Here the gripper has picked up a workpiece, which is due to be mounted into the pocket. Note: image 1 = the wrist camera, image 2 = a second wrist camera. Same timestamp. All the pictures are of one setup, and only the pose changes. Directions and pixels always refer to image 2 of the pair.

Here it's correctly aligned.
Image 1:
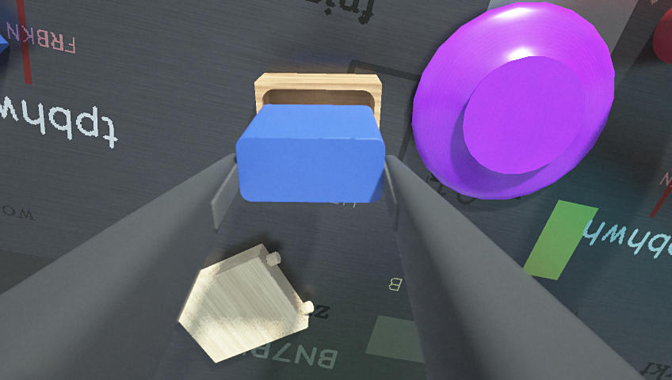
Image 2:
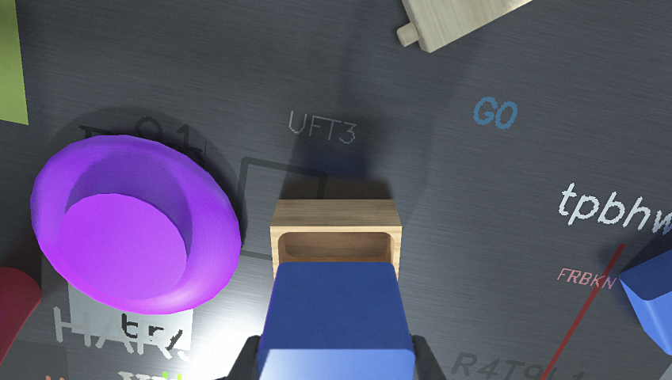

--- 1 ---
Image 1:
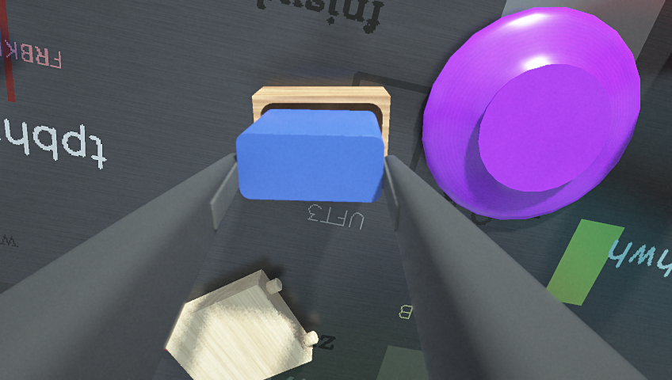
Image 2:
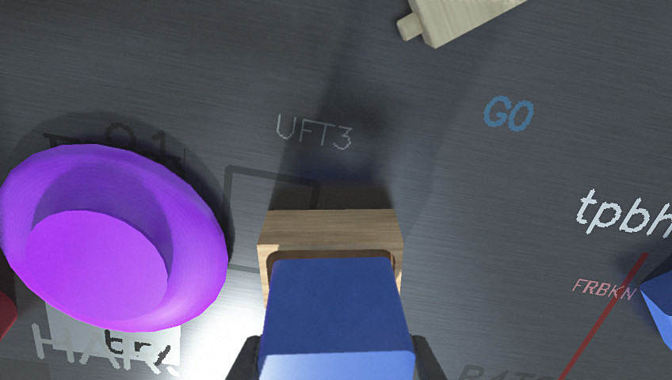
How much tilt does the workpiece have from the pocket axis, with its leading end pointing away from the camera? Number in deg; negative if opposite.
-1
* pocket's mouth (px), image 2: [330, 277]

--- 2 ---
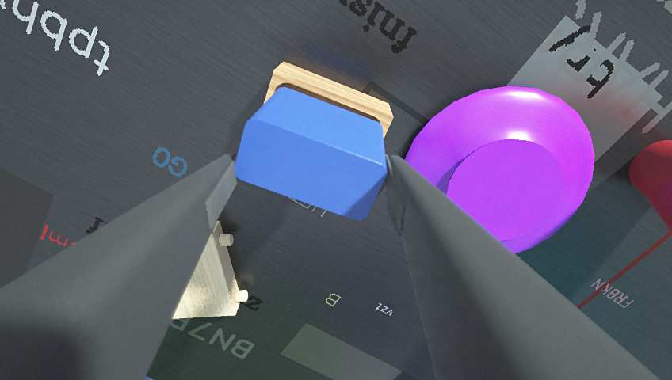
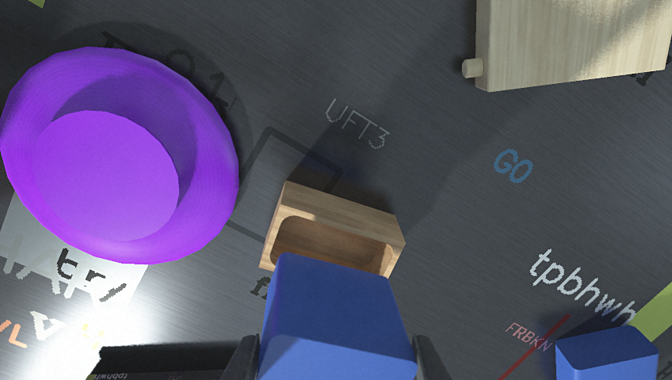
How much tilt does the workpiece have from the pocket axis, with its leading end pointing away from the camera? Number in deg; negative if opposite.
1
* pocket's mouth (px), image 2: [331, 255]

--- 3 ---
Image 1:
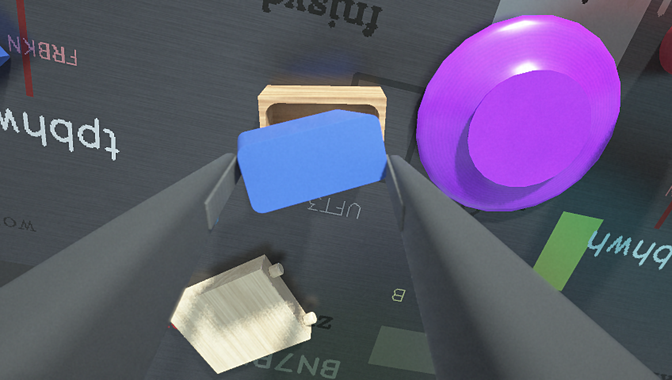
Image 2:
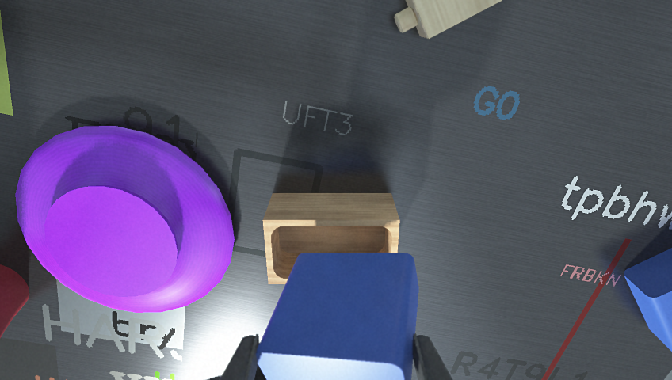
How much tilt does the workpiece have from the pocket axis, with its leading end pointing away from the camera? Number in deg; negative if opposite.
-11
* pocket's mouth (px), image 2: [331, 253]
